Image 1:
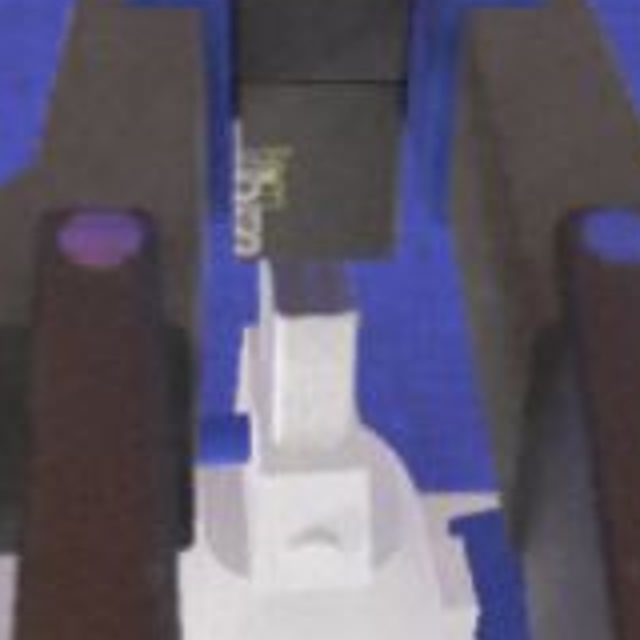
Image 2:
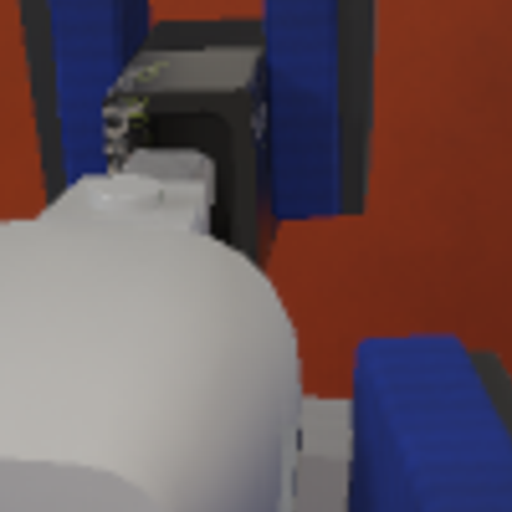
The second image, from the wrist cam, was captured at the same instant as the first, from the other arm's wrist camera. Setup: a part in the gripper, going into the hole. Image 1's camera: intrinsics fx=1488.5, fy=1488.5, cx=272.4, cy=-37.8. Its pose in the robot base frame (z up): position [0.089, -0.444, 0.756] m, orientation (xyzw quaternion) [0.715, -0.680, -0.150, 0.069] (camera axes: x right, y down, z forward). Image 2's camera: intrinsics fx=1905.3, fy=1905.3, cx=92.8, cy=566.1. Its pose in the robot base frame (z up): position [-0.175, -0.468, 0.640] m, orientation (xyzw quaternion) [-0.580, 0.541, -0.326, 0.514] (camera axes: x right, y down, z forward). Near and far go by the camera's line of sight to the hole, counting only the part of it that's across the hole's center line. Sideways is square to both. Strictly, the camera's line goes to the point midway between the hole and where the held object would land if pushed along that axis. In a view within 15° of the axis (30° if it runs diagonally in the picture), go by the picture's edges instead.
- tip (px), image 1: (307, 263)
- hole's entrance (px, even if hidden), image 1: (310, 187)
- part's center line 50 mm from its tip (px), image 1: (296, 586)
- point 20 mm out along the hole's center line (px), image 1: (306, 342)
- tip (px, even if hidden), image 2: (169, 226)
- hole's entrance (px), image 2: (182, 201)
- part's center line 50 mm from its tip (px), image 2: (82, 442)
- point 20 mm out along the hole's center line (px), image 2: (155, 262)
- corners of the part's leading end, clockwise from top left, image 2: (129, 150), (211, 154), (207, 300), (128, 295)
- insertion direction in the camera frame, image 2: [0.17, -0.45, 0.88]
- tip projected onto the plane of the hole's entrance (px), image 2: (181, 200)
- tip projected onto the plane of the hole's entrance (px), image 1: (309, 189)

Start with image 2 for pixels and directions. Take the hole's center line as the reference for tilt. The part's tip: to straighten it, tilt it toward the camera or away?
Away, by 2°.

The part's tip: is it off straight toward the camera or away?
Toward, by 2°.

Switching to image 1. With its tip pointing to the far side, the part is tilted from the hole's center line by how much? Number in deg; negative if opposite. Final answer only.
-2
